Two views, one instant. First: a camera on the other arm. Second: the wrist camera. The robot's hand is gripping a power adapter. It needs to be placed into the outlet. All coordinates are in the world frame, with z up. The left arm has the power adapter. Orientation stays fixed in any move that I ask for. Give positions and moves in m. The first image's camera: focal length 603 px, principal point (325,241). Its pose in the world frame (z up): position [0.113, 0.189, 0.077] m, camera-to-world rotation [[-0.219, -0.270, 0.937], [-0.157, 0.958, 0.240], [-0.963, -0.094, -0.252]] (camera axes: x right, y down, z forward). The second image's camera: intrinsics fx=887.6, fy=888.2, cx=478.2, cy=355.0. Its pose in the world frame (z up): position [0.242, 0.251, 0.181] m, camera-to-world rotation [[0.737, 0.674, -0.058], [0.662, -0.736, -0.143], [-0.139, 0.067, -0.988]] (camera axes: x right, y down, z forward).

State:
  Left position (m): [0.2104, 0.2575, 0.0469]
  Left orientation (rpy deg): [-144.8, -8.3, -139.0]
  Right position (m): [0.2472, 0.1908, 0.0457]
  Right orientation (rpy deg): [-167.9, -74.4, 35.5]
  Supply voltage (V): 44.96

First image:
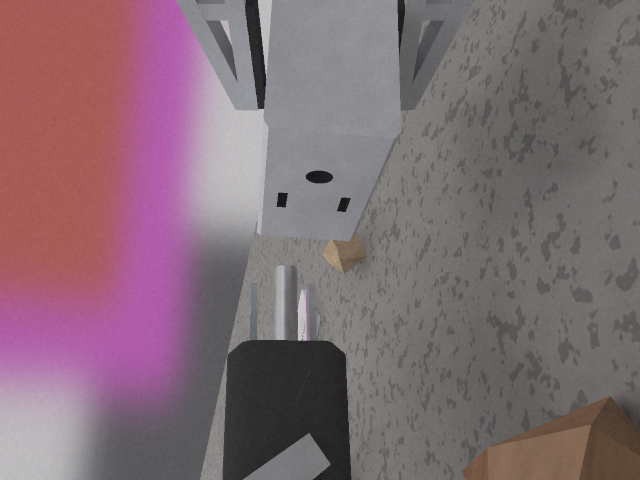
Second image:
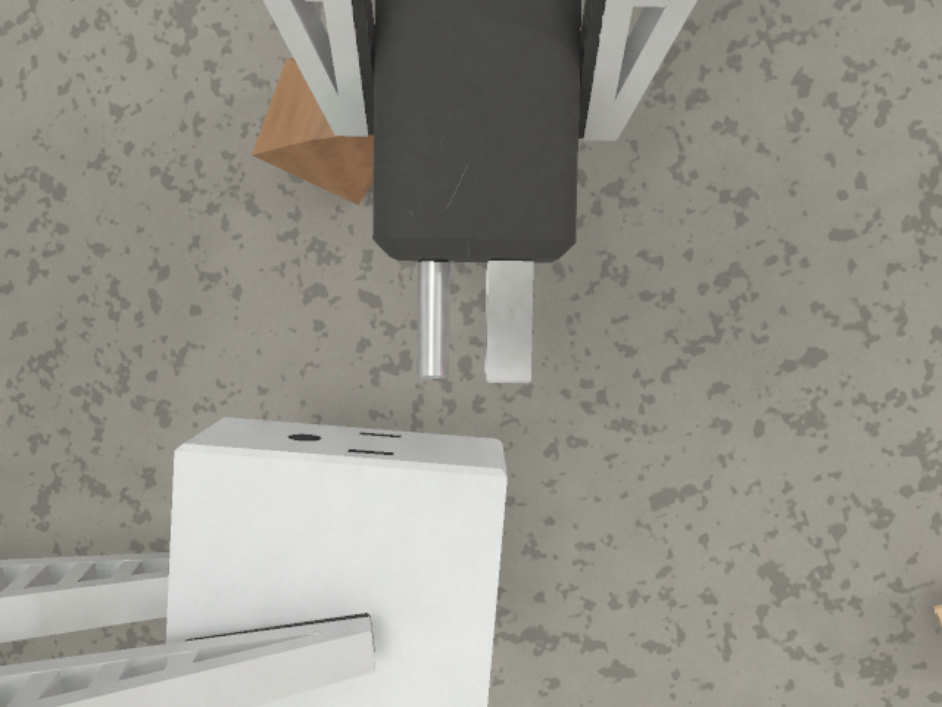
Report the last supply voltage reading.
44.96 V

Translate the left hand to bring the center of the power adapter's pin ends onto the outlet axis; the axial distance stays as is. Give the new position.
[0.1947, 0.2458, 0.0452]
